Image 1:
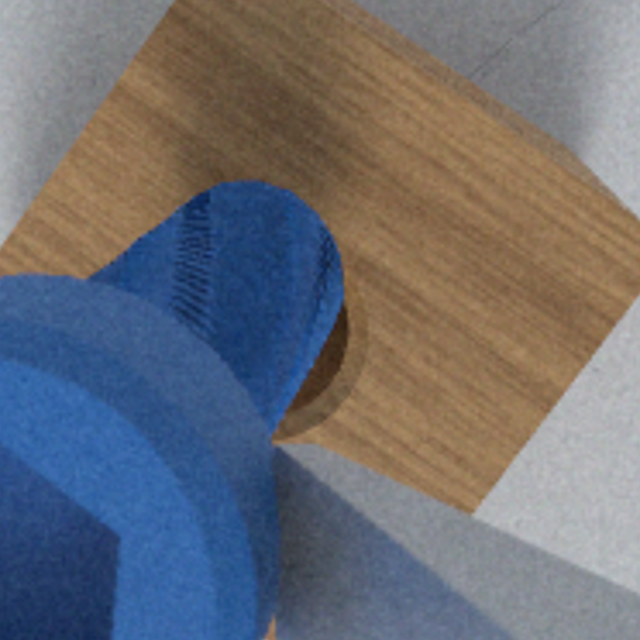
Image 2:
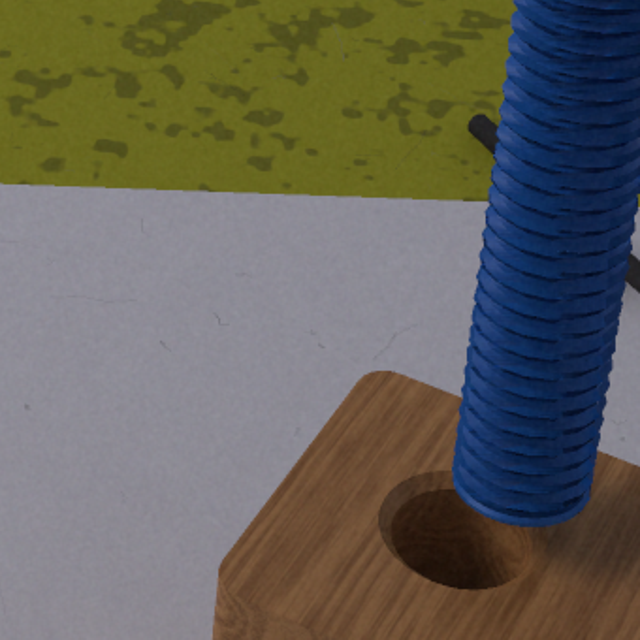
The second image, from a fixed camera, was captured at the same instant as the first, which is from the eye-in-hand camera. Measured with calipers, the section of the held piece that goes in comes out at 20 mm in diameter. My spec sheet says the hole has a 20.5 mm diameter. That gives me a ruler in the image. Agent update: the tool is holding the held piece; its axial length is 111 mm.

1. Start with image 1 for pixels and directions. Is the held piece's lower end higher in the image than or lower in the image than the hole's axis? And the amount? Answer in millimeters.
Higher, 7 mm
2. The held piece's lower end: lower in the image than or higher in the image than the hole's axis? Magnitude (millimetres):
Higher, 7 mm
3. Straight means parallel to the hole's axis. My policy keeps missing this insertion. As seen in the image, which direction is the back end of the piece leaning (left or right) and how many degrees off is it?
Left, 6.3 degrees
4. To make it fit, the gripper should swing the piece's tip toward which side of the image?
Left
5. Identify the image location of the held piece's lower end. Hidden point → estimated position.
(249, 274)
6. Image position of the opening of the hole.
(251, 328)
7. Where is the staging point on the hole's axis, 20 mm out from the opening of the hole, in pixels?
(245, 366)
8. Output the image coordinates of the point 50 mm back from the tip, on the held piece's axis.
(165, 372)
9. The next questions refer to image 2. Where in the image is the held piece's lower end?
(519, 487)
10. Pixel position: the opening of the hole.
(462, 528)
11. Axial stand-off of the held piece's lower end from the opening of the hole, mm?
8 mm
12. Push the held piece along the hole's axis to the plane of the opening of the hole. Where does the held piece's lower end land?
(511, 527)
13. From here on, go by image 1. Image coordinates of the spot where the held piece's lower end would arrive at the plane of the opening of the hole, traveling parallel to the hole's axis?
(251, 262)
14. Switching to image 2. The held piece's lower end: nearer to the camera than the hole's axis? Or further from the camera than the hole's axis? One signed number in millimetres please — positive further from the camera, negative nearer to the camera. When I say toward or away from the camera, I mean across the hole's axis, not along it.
+2
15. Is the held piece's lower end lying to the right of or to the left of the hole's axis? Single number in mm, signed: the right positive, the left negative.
+7
